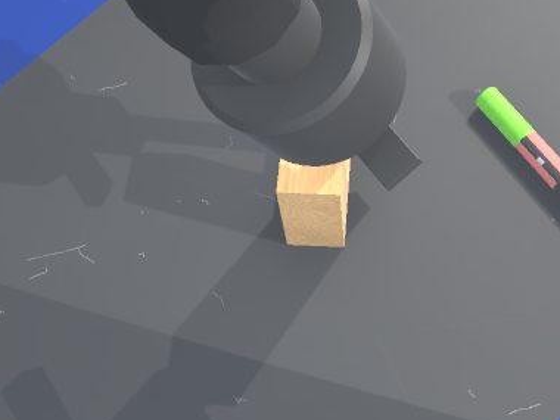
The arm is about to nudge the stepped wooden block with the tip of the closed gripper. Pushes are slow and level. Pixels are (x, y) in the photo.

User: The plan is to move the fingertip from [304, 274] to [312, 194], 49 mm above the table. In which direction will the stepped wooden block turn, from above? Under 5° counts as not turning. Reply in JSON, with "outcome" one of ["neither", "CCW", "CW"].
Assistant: {"outcome": "neither"}
